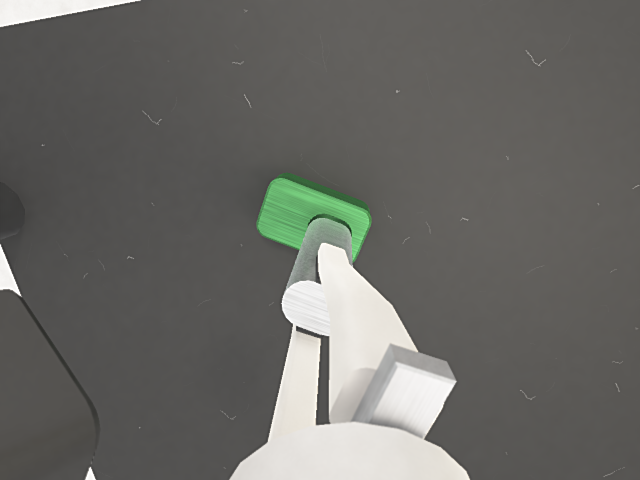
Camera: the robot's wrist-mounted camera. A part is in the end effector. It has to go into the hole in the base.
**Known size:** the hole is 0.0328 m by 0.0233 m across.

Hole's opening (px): (329, 232)
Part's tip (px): (328, 236)
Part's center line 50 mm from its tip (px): (325, 260)
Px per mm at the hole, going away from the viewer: 1.3
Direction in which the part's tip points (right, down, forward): [0.06, -0.30, 0.95]
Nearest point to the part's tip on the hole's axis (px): (328, 236)
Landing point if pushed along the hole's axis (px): (329, 231)
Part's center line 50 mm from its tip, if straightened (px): (325, 261)
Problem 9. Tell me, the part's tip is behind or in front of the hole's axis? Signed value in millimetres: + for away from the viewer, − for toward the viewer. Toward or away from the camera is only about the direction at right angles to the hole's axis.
0
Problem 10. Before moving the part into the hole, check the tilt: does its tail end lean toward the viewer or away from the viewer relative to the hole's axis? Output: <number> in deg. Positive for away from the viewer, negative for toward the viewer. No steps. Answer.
-0.3
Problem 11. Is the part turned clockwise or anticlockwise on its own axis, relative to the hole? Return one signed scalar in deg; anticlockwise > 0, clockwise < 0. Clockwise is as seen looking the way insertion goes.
0.0
